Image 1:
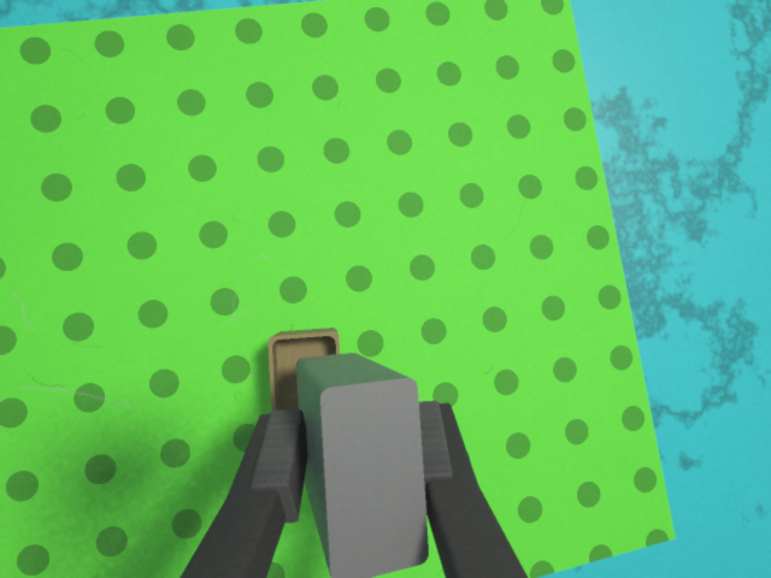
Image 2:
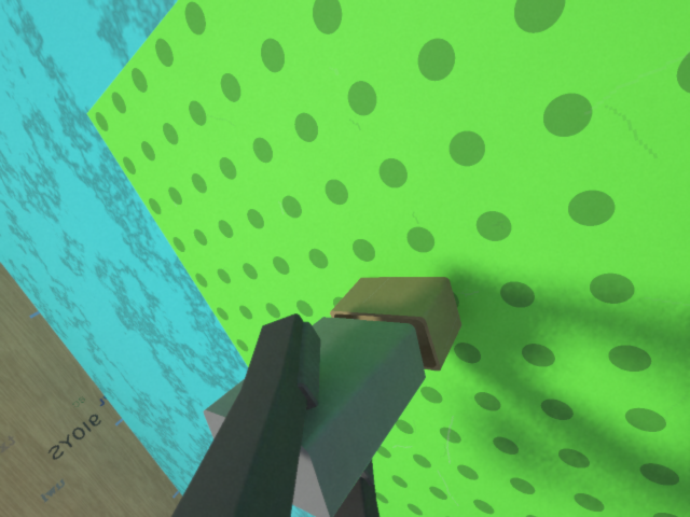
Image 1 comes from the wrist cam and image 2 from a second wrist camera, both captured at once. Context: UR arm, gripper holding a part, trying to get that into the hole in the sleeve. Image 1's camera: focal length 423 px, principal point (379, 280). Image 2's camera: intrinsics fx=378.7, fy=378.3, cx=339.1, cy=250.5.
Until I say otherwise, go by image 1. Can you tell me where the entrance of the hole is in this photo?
(307, 394)
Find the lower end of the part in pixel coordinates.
(331, 415)
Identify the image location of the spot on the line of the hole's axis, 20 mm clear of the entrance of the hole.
(303, 409)
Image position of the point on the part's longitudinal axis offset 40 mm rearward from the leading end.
(364, 460)
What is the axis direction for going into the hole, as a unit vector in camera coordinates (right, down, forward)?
[-0.12, 0.05, 0.99]
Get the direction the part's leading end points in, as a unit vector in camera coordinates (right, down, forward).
[-0.28, 0.06, 0.96]
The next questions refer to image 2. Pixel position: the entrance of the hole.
(381, 339)
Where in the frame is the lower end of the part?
(369, 346)
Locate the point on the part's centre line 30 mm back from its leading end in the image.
(312, 405)
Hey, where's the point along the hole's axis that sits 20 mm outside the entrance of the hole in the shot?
(355, 379)
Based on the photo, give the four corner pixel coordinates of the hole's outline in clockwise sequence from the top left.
(332, 313), (422, 319), (437, 368), (349, 355)
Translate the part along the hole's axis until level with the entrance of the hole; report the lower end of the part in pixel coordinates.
(385, 323)
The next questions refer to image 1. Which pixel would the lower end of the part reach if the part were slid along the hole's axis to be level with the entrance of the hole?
(331, 405)
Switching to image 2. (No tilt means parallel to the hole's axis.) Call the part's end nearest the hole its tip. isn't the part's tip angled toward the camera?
no
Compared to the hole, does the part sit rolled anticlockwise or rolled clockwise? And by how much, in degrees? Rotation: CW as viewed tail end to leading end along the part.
0.0 degrees
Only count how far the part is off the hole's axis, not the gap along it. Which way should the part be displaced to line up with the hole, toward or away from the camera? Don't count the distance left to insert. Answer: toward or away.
away
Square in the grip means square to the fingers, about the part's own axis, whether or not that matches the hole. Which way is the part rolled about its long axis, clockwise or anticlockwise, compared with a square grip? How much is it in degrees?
0.0 degrees
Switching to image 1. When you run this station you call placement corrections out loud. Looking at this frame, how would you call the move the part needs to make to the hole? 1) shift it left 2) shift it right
1
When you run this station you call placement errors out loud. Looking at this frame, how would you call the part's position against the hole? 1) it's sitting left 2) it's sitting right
2
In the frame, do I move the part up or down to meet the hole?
up
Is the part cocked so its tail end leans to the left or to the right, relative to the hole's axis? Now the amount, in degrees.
right, 9.3 degrees
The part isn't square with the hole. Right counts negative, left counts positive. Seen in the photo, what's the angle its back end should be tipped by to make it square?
9.3°
